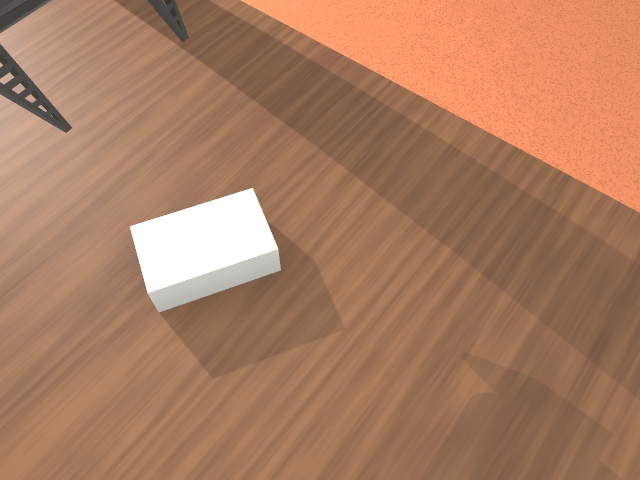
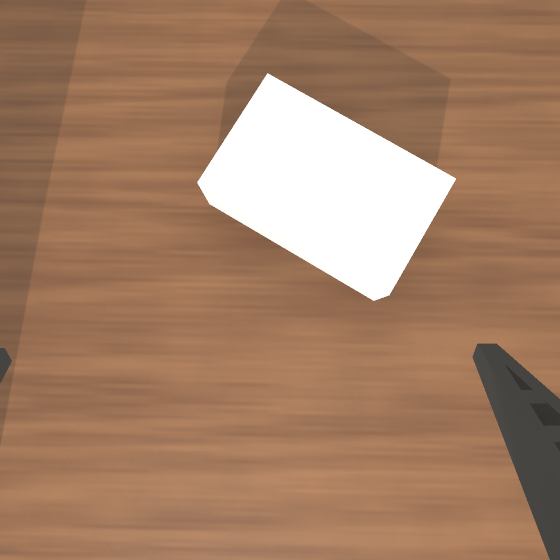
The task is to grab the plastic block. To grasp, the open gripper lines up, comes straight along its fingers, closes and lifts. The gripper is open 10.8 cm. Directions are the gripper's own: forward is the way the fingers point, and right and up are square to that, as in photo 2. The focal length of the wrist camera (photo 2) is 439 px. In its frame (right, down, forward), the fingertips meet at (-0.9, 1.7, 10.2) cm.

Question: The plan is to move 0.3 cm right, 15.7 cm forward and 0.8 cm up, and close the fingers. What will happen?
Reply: It slips out of the fingers as they lift.

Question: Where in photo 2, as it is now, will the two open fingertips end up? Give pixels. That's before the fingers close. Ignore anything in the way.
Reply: (160, 109) and (374, 106)

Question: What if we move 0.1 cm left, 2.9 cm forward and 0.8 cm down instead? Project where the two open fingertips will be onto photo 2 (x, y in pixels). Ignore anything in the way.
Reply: (64, 298) and (430, 294)
